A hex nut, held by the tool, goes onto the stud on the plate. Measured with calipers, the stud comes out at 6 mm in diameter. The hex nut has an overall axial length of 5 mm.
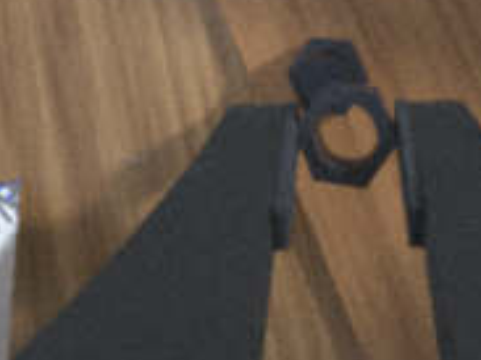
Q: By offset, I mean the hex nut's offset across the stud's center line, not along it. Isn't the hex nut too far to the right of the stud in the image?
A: Yes

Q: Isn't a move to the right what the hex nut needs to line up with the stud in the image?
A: No

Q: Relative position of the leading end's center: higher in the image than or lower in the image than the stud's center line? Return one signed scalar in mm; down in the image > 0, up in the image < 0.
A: 4.6

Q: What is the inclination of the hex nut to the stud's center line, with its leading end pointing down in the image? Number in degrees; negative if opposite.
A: -1.7

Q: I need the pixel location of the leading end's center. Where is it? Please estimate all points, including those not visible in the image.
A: [350, 127]

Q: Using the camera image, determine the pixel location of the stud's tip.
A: [325, 83]

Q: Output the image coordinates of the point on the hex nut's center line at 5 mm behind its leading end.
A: [344, 136]

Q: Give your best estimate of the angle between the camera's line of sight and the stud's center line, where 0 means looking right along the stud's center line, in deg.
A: 5.3°

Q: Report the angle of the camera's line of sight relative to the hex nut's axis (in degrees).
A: 11.9°

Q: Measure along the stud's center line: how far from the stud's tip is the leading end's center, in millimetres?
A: Unclear when looking along the axis: roughly 0 to 4 mm. A side view would help.

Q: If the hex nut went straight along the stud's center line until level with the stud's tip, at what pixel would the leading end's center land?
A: [350, 124]
